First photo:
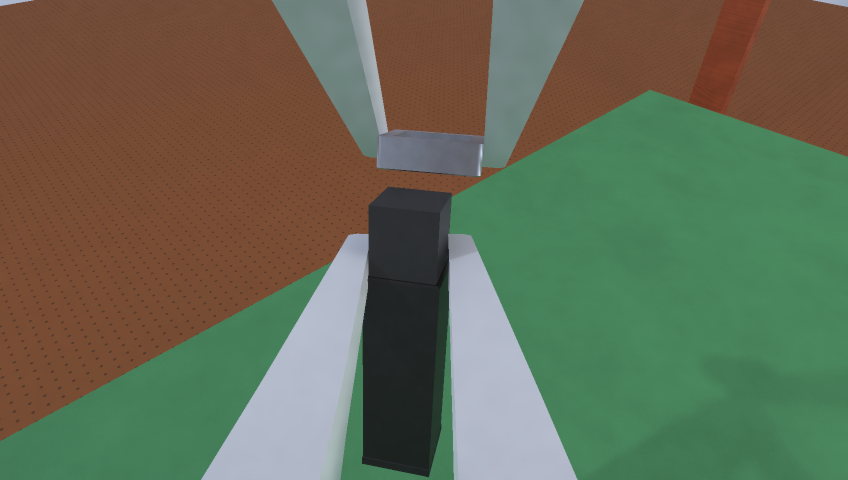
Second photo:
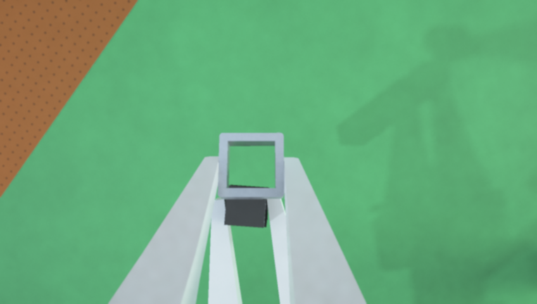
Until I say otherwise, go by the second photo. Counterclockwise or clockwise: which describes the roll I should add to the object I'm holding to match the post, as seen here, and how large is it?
Clockwise, 4°.
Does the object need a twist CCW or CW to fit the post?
It needs a 4° twist CW.
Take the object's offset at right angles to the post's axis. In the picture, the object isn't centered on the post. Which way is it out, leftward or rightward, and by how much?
Rightward, 3 mm
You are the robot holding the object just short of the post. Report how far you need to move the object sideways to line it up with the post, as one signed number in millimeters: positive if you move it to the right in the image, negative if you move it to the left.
-3 mm
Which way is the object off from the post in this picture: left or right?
right
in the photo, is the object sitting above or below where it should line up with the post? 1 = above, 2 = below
1
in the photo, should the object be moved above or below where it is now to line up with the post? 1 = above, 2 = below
2
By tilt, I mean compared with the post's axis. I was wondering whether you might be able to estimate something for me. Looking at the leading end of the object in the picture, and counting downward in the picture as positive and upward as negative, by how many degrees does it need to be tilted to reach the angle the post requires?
-6°
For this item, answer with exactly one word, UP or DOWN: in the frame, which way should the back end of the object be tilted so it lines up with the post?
DOWN
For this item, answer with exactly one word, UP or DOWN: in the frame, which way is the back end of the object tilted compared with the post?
UP
